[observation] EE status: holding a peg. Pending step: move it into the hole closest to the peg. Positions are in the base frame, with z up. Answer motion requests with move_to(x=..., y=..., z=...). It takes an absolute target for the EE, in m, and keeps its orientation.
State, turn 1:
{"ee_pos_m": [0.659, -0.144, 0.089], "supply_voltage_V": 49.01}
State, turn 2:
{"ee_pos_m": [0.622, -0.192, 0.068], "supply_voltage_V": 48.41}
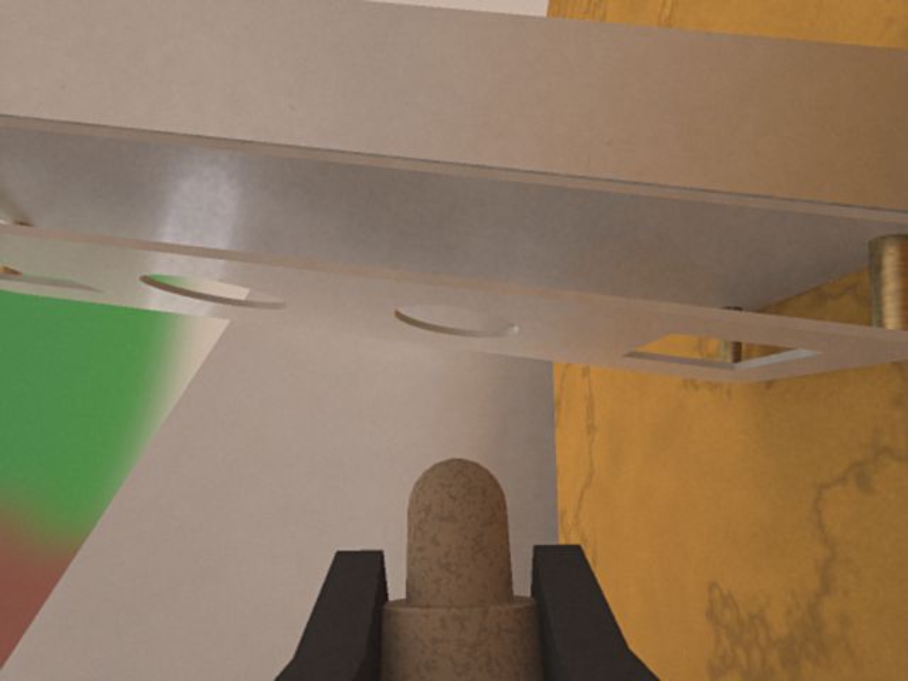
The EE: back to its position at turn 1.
move_to(x=0.659, y=-0.144, z=0.089)

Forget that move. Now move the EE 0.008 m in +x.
move_to(x=0.630, y=-0.192, z=0.068)

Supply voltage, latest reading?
48.41 V
